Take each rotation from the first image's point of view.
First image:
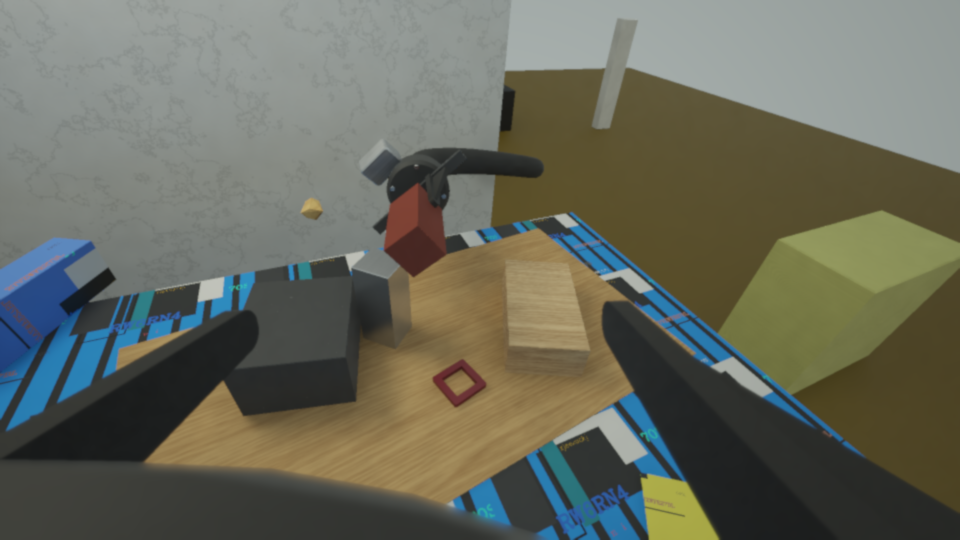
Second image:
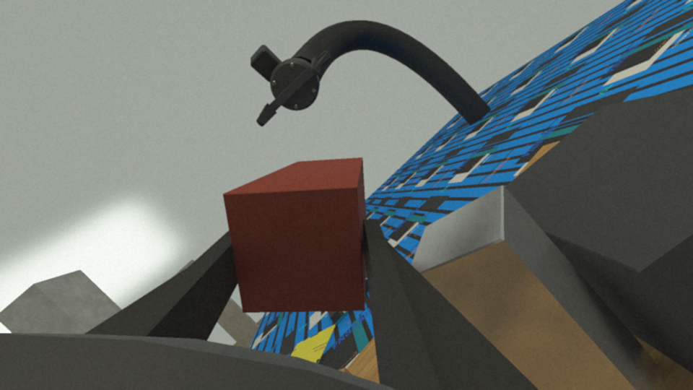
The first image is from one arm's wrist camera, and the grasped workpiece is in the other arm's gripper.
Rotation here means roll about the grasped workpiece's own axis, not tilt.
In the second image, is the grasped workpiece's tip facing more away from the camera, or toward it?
Away
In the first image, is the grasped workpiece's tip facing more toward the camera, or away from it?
Toward
